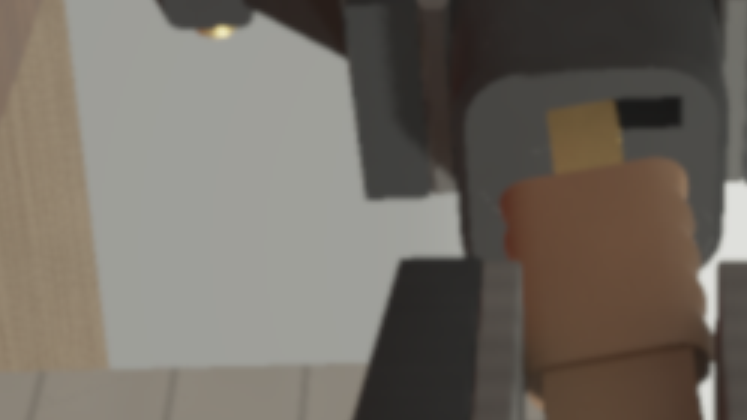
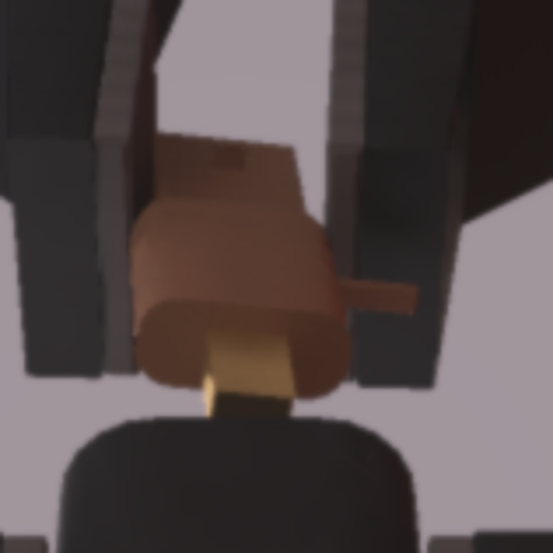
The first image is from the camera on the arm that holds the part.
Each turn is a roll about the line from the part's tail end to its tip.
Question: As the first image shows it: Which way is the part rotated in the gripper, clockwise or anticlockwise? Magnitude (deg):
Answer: 7° anticlockwise

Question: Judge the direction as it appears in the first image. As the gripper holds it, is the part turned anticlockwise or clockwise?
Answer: Anticlockwise

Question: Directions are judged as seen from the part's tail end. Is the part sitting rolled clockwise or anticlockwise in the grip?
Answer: Anticlockwise
